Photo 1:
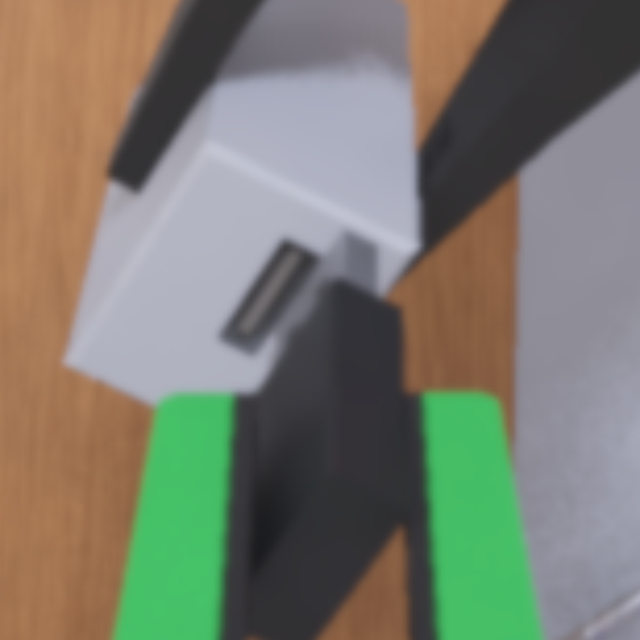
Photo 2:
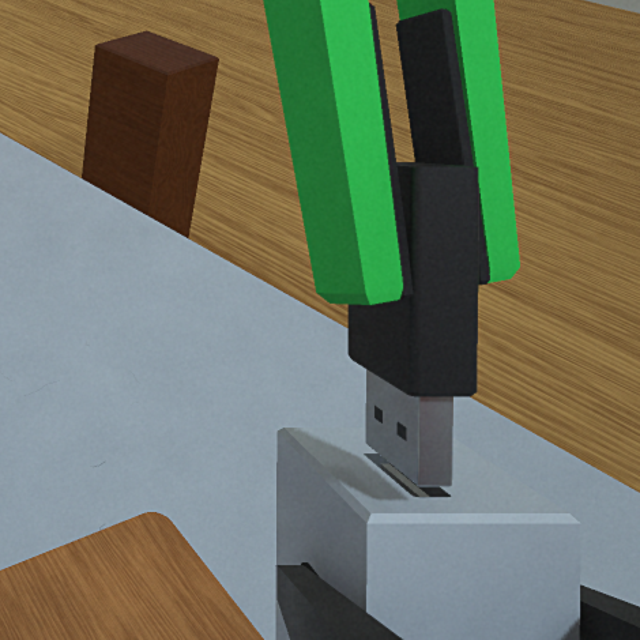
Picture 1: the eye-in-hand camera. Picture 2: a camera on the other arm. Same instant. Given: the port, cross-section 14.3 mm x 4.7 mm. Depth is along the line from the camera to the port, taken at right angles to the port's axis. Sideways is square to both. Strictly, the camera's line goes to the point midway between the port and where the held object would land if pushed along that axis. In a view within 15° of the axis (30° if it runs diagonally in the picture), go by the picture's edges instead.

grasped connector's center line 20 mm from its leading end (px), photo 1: x=320, y=427
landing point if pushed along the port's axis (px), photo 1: x=327, y=263
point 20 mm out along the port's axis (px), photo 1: x=257, y=436
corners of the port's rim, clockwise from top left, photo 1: x=283, y=235, x=324, y=255, x=255, y=358, x=215, y=339
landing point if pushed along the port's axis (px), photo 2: x=405, y=495
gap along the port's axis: 3.7 mm
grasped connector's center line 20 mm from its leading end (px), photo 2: x=408, y=298
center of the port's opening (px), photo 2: x=404, y=473
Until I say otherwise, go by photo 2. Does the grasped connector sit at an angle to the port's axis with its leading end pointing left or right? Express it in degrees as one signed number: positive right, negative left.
-0.1
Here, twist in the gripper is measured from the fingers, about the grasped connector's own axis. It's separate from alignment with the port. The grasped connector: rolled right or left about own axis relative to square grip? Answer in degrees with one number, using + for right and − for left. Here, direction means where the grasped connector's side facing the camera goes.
-29.7
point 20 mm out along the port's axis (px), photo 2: x=406, y=317
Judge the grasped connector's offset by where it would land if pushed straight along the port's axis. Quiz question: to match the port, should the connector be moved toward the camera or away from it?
Away from it
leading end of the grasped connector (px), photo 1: x=326, y=286
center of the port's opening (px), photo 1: x=269, y=297
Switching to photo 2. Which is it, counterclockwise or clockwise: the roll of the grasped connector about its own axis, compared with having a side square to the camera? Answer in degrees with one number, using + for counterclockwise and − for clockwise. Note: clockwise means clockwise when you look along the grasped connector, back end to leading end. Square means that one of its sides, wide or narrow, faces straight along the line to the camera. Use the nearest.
25.9
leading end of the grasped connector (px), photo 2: x=406, y=464
